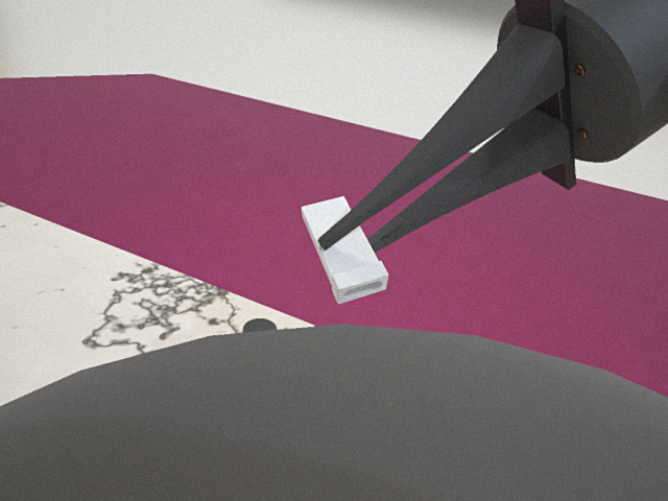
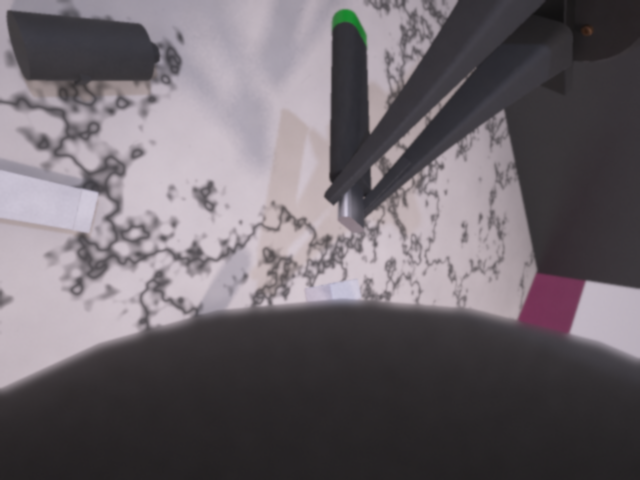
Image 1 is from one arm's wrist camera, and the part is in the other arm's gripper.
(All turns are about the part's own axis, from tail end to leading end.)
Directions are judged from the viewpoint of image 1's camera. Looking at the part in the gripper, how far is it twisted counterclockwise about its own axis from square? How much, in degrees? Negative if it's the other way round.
-27
